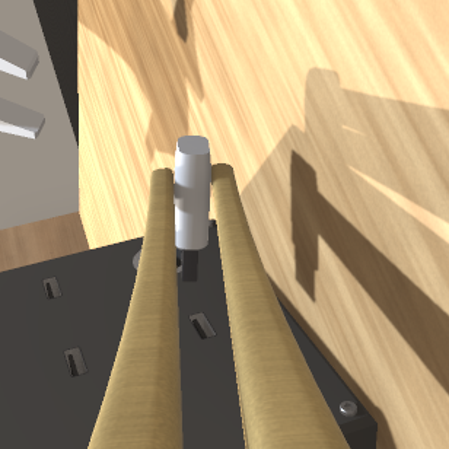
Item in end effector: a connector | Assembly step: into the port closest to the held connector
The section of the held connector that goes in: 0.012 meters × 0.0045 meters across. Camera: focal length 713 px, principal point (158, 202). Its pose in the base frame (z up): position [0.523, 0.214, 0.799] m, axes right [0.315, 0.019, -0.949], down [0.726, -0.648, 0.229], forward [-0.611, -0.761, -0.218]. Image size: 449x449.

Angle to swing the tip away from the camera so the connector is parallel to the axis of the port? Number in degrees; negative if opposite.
2
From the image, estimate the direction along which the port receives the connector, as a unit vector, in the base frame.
[0.36, -0.93, 0.00]
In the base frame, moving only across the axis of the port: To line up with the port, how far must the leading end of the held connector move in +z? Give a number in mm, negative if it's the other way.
-2.3
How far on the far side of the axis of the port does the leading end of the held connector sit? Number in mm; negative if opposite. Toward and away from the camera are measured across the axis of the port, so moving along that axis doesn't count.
0.6
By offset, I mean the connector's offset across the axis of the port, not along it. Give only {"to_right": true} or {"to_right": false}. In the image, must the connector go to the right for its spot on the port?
{"to_right": true}
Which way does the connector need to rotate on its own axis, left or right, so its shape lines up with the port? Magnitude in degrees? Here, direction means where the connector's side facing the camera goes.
18 degrees right
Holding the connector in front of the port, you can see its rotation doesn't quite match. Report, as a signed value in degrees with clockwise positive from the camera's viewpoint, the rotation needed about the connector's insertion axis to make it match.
-18 degrees
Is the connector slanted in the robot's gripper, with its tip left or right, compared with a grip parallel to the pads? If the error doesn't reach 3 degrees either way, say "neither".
left
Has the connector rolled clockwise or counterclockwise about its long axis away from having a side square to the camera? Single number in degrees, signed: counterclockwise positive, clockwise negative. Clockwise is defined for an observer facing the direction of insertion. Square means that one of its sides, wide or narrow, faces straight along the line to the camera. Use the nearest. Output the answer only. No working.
3
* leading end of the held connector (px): (188, 271)
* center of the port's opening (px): (202, 325)
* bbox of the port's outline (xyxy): [188, 312, 216, 339]
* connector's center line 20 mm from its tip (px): (191, 213)
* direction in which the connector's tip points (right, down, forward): [-0.01, 0.89, 0.46]
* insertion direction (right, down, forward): [0.10, 0.87, 0.49]
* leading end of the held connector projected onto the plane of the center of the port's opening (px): (193, 325)
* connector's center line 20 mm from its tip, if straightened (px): (183, 214)
